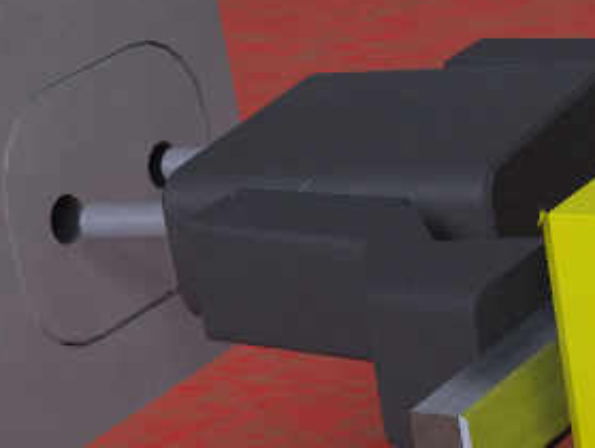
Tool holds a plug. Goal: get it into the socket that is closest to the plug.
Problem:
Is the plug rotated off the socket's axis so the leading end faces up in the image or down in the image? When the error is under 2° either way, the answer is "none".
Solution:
down
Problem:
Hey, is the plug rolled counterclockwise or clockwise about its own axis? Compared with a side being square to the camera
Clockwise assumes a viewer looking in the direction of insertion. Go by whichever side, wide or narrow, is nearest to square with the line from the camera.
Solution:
counterclockwise
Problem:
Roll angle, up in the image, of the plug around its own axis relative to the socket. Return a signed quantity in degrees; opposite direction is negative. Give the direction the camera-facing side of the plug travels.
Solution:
-1
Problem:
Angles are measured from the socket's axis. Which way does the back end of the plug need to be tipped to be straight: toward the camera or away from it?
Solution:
The back end needs to be tipped toward the camera.
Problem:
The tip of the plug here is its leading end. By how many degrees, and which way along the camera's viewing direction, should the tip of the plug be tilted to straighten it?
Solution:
6° away from the camera
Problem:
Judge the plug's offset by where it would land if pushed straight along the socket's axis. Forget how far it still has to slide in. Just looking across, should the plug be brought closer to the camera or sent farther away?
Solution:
farther away
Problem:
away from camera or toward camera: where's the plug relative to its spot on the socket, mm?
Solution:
toward camera, 1.0 mm
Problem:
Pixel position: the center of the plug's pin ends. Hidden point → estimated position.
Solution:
(128, 193)
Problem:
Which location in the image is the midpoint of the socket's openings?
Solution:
(116, 191)
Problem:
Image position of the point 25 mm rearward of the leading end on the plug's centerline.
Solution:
(314, 189)
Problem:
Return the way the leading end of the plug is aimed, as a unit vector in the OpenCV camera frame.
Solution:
[-0.91, 0.03, 0.41]
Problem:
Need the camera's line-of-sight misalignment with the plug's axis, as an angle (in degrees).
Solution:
57
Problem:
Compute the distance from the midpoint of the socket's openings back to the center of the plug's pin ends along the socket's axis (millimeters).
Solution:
2.7
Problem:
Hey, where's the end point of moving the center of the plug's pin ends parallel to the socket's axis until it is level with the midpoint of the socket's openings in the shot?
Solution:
(110, 192)
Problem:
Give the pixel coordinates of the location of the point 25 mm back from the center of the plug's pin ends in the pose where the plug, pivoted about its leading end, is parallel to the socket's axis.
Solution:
(302, 198)
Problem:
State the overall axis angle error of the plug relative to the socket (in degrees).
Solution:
6
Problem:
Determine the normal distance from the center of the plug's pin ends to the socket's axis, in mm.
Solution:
1.0
